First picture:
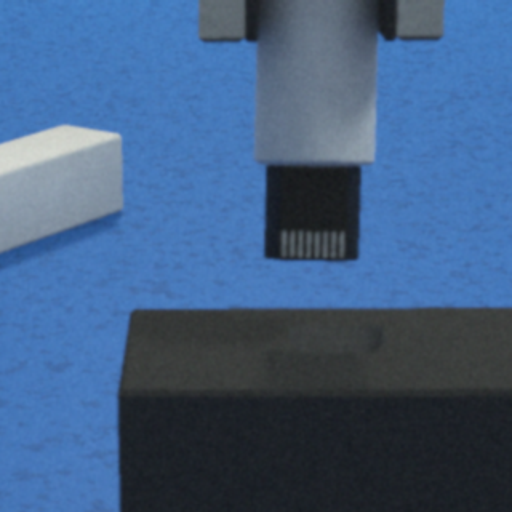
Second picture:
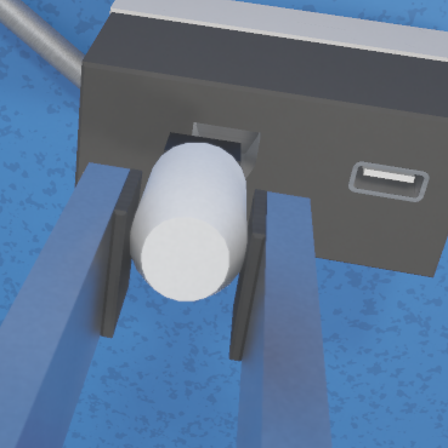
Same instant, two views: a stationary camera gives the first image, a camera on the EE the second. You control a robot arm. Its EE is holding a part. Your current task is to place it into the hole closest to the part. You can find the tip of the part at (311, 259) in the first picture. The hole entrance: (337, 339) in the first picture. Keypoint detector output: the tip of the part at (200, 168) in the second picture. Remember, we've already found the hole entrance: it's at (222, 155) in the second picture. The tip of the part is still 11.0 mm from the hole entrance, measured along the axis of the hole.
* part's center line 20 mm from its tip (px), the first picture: (315, 114)
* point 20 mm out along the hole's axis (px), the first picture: (339, 200)
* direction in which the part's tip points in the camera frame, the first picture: [-0.01, 0.99, 0.12]
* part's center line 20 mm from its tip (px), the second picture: (194, 203)
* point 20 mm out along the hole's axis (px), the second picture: (213, 209)
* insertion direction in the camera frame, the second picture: [0.16, -0.49, 0.86]
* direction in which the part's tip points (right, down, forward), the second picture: [0.10, -0.27, 0.96]
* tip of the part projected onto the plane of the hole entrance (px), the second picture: (206, 141)
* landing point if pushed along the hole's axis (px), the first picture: (310, 333)
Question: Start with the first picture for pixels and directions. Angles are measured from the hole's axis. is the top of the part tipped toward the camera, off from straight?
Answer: no
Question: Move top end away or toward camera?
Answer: toward
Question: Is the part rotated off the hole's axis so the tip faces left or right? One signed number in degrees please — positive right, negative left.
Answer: -1
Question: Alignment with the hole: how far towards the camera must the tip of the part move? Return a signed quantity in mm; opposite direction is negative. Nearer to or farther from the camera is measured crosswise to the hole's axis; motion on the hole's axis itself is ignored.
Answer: 2.4
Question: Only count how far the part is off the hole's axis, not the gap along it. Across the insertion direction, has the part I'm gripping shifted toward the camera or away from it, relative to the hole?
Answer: It has shifted away from the camera.
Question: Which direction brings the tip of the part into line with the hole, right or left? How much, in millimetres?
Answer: 3.7 mm right
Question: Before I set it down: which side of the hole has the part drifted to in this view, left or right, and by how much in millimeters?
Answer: Left, 3.7 millimeters
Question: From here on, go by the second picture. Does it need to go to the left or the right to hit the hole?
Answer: right
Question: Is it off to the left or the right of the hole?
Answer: left
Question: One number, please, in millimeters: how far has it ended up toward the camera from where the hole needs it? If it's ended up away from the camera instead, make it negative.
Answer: +2.4 mm
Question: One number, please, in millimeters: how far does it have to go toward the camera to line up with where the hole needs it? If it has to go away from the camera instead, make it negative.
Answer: -2.4 mm
